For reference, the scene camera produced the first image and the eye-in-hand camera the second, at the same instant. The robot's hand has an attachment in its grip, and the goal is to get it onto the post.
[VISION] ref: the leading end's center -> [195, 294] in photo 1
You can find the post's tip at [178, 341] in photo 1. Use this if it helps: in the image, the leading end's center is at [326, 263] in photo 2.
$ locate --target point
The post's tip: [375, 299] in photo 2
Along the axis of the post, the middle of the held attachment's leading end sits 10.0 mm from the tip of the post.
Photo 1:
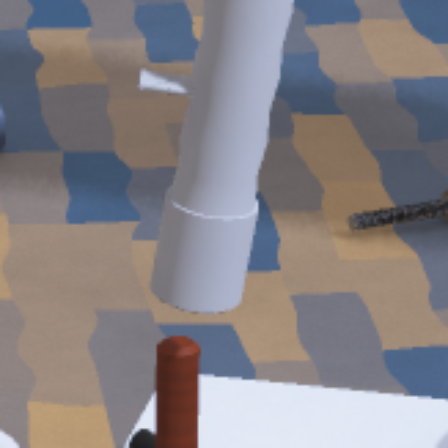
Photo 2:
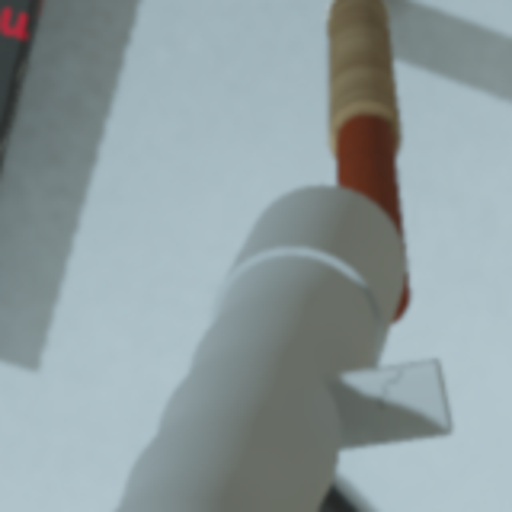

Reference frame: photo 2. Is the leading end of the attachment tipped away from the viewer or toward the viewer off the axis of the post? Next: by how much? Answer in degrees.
0.6 deg away
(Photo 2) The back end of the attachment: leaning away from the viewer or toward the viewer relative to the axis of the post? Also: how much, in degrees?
0.6 deg toward
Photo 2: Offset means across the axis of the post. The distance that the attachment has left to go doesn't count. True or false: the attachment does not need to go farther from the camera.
False
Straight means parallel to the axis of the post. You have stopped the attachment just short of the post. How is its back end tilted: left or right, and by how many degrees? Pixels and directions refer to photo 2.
Left, 8.5°
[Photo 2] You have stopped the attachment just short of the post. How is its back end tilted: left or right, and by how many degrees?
Left, 8.5°
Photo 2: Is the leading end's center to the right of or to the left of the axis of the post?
Left
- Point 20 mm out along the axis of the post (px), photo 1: [181, 200]
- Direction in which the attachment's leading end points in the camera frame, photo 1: [-0.09, 0.86, 0.50]
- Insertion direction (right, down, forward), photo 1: [0.05, 0.89, 0.45]
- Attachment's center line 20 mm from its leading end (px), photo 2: [279, 372]
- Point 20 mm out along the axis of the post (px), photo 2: [381, 406]
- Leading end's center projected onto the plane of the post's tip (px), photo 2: [326, 216]
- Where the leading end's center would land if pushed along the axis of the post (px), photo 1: [193, 365]
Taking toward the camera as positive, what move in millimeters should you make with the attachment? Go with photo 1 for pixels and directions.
-7.5 mm
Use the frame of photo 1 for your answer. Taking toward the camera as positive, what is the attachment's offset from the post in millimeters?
7.5 mm
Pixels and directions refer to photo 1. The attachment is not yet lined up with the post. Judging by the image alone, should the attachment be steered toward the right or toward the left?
Toward the left
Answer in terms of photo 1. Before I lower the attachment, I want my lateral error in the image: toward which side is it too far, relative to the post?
The right.
